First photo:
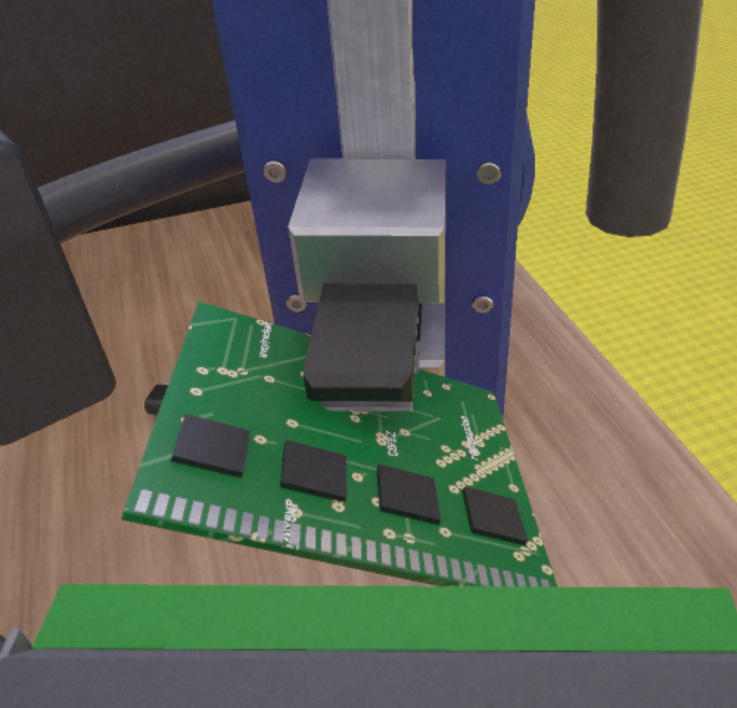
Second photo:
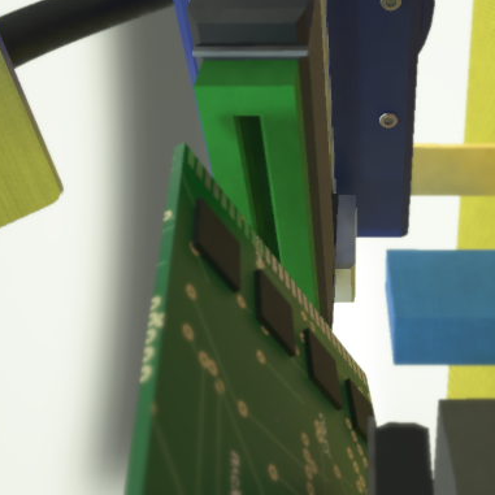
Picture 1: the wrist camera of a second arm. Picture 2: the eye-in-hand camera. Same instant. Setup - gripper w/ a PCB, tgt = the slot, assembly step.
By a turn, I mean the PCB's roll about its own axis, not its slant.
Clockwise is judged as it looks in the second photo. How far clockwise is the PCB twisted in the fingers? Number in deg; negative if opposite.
-25.2
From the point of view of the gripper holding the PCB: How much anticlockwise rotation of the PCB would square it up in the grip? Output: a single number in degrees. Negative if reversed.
-25.2
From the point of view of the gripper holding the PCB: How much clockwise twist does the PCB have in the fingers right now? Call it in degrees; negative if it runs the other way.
-25.2
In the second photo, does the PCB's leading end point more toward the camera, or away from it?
away
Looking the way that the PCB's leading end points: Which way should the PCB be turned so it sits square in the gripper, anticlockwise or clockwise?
clockwise
